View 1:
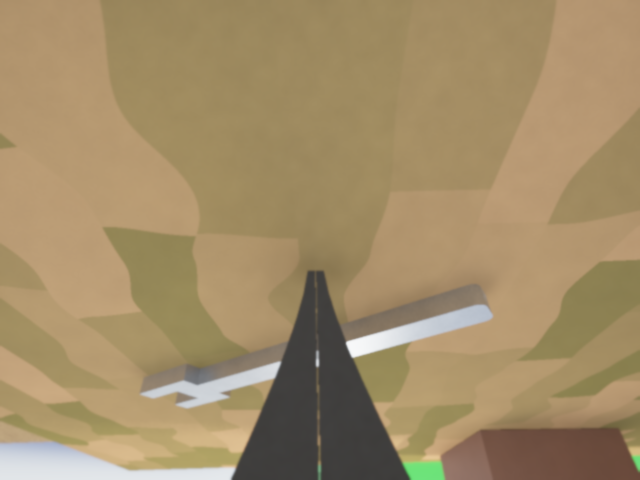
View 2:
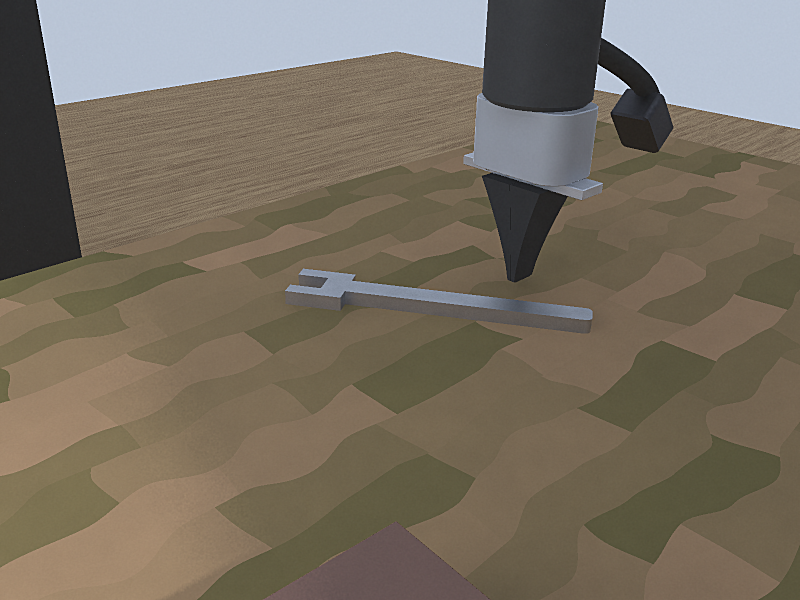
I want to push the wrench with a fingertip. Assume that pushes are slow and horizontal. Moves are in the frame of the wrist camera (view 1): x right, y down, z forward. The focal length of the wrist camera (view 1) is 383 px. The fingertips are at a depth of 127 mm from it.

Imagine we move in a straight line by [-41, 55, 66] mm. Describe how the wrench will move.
It slides, and turns counterclockwise by about 10° (seen from above).
